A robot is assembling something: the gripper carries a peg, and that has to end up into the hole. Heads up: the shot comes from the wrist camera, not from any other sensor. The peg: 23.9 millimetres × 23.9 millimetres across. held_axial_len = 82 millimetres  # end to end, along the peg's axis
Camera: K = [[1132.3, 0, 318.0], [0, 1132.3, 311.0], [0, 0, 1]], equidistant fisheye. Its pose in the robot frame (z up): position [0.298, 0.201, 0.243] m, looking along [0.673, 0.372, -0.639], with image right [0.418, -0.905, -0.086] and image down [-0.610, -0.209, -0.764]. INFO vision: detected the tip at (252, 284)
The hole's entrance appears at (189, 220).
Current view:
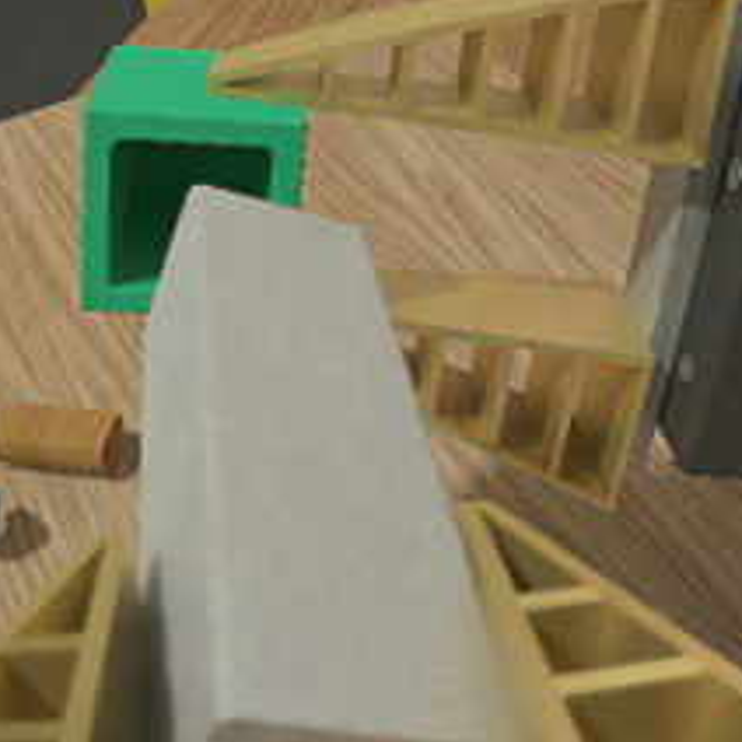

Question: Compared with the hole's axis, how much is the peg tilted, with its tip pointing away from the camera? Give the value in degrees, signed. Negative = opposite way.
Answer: -5
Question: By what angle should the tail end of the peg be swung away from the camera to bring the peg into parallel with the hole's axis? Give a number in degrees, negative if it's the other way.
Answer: -5
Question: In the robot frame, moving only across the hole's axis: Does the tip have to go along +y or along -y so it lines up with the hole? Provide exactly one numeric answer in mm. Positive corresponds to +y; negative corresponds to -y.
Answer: 8.2
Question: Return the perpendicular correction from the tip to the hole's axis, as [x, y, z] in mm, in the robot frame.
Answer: [-4.3, 8.2, 1.2]
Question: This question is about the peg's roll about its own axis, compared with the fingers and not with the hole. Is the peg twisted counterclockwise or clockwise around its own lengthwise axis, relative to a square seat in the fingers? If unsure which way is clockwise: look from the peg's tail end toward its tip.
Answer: Clockwise
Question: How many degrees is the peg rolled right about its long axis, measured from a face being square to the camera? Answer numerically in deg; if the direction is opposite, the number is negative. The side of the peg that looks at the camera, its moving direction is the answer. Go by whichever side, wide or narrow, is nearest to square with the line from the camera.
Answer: 24
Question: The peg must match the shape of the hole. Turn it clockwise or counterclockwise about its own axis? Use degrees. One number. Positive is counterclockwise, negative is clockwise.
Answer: 14
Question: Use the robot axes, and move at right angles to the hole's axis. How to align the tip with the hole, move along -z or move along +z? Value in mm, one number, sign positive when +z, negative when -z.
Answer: 1.2
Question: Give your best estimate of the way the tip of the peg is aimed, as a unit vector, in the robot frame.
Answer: [0.84, 0.53, -0.14]
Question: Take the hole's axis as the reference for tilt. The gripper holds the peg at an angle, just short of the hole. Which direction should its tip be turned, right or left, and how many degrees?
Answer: Right, 3 degrees
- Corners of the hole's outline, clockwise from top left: (111, 139), (275, 149), (263, 297), (108, 288)
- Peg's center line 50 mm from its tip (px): (287, 545)
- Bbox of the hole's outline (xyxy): [108, 139, 275, 297]
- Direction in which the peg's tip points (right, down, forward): [-0.11, -0.52, 0.85]
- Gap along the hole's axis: 23.3 mm
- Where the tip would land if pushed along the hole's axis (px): (251, 219)
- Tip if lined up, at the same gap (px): (182, 284)
